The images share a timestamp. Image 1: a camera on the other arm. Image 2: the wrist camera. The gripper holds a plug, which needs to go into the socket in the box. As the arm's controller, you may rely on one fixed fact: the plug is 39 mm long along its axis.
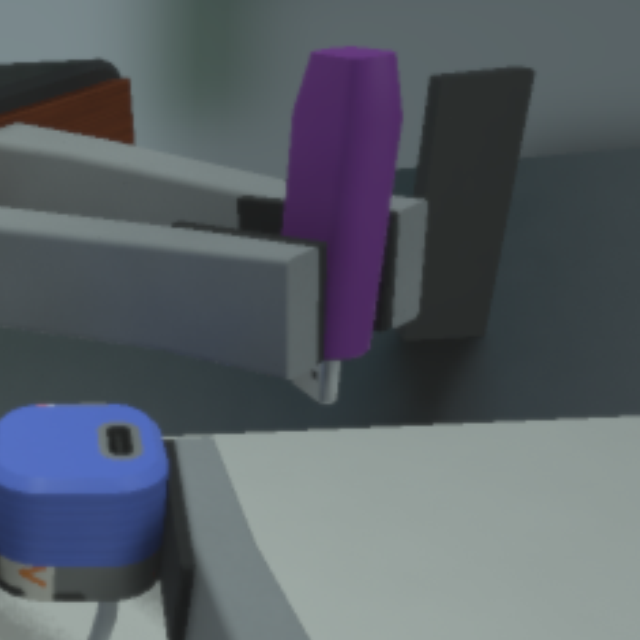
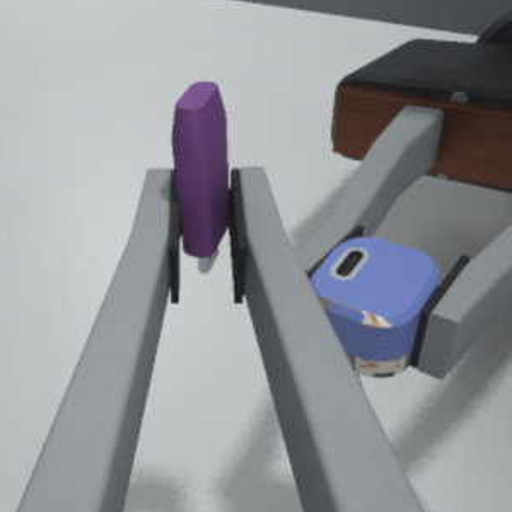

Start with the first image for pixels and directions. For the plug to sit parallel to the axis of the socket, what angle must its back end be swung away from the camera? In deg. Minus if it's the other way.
2

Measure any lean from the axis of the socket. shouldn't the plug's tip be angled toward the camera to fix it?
yes

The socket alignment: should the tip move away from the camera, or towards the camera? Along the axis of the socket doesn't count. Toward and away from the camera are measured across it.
towards

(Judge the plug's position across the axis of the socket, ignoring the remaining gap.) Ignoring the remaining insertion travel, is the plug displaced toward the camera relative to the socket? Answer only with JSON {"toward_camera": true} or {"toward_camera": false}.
{"toward_camera": false}

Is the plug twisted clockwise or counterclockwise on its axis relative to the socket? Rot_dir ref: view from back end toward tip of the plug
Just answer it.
counterclockwise

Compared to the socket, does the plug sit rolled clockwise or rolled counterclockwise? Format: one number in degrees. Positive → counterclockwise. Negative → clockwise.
16

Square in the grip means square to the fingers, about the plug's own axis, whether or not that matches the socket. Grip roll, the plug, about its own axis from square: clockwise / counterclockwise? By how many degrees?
21° clockwise
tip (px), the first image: (313, 392)
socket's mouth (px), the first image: (119, 440)
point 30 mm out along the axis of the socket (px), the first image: (131, 172)
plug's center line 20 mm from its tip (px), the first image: (331, 234)
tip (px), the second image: (208, 262)
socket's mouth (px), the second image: (349, 263)
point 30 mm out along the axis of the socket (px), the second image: (356, 131)
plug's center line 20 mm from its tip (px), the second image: (203, 185)
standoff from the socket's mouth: 0 mm
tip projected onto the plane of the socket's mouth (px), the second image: (209, 263)
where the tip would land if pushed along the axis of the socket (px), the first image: (313, 393)

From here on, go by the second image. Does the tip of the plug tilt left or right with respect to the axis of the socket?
left

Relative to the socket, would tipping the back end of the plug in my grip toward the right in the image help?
No

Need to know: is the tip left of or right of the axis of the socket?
left

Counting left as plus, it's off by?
29 mm
